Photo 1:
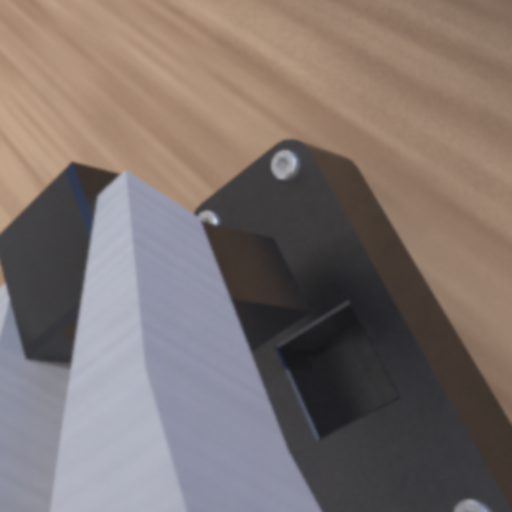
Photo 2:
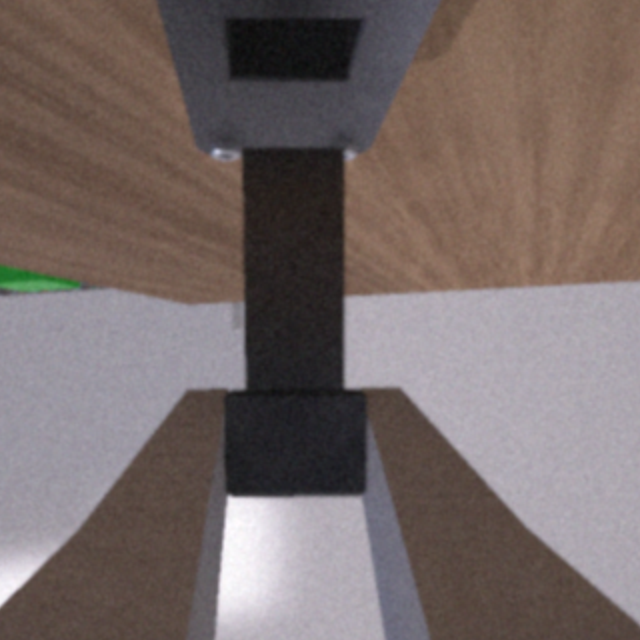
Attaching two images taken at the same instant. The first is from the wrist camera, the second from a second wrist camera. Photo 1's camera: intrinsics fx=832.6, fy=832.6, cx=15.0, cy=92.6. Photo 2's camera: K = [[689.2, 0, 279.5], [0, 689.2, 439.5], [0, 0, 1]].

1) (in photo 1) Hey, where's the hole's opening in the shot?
(333, 370)
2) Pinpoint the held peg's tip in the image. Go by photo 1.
(261, 295)
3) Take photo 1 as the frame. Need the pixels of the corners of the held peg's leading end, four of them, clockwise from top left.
(216, 281), (273, 237), (312, 311), (249, 353)
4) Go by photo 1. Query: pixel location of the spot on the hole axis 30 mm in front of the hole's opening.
(222, 359)
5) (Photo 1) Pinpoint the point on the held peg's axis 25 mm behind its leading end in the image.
(166, 279)
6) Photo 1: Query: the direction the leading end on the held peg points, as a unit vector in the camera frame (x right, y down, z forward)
[0.79, 0.24, 0.56]
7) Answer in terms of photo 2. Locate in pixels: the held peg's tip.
(292, 163)
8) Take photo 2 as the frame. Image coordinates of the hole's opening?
(290, 52)
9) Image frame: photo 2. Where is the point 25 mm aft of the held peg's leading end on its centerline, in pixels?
(293, 326)
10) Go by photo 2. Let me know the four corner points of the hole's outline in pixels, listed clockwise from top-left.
(224, 19), (363, 20), (346, 80), (230, 80)
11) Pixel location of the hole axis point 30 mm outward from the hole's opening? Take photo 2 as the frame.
(292, 280)
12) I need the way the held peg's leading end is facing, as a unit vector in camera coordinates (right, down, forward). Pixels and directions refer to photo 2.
[-0.01, -1.00, -0.08]
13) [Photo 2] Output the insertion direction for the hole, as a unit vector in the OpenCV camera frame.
[-0.01, -1.00, -0.08]
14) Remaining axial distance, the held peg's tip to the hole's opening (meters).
0.0101 m
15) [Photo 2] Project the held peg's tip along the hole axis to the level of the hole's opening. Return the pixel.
(291, 95)
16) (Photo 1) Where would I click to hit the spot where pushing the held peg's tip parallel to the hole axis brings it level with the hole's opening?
(295, 301)
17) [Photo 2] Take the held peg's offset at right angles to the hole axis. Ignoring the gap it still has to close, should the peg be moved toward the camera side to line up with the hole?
Yes
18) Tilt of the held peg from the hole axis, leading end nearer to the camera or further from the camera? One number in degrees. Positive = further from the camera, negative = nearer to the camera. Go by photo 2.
0
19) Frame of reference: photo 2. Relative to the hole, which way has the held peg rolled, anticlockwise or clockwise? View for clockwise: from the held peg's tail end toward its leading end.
anticlockwise
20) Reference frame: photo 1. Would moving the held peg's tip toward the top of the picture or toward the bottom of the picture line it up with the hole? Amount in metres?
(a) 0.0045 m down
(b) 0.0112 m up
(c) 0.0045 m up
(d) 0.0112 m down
d
